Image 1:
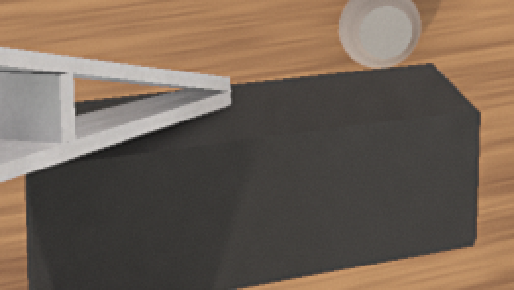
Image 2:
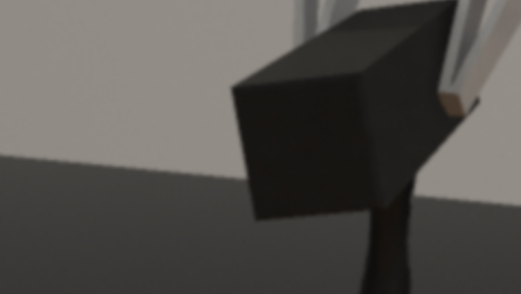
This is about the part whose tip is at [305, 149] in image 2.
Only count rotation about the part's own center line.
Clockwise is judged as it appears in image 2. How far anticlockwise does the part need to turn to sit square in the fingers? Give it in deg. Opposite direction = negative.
-11.0
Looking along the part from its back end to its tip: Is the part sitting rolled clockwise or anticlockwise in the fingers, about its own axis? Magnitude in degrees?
Clockwise, 11.0°
